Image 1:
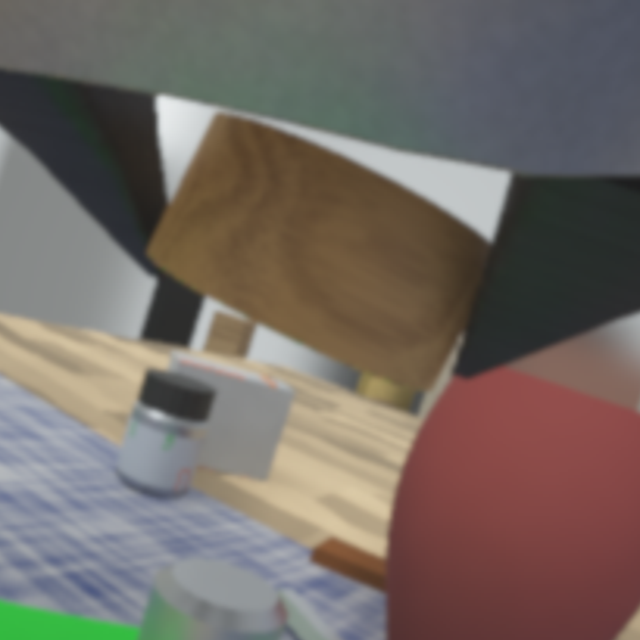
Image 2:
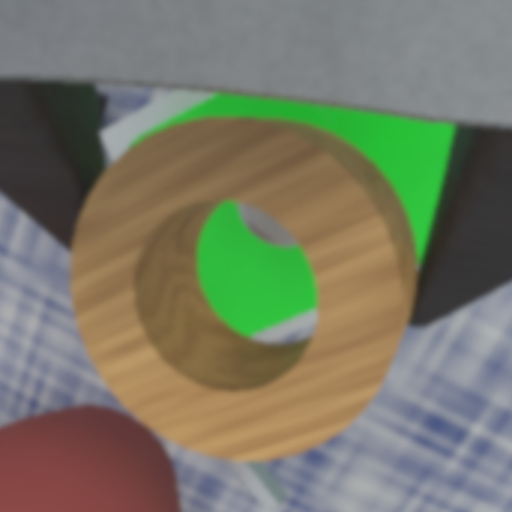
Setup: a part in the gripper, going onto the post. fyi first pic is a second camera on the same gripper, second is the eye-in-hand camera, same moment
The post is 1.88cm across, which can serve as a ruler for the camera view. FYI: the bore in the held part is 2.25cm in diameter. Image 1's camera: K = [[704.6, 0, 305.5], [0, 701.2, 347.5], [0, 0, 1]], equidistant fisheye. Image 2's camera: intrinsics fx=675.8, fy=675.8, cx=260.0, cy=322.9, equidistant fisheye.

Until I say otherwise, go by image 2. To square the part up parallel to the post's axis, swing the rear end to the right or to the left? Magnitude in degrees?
Right, 9°

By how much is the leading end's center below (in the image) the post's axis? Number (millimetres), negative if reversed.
3

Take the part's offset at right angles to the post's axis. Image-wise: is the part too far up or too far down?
Too far down

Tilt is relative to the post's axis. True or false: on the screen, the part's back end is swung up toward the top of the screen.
True

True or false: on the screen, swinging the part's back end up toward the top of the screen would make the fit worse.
True

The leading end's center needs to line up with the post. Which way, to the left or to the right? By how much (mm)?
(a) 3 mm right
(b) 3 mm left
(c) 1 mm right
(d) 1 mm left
b
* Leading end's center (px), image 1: (290, 318)
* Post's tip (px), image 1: (225, 583)
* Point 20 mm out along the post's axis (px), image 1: (269, 445)
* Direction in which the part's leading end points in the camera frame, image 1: [-0.44, 0.89, 0.13]
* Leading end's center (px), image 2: (271, 266)
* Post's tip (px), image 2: (283, 201)
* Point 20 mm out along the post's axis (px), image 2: (268, 221)
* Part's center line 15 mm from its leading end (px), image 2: (234, 290)
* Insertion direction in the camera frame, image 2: [0.16, -0.34, 0.93]
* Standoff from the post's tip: 36 mm
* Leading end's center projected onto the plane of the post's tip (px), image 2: (298, 217)
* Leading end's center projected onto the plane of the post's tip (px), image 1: (211, 568)

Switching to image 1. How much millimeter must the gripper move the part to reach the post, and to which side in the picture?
2 mm to the right

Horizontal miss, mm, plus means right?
-2 mm
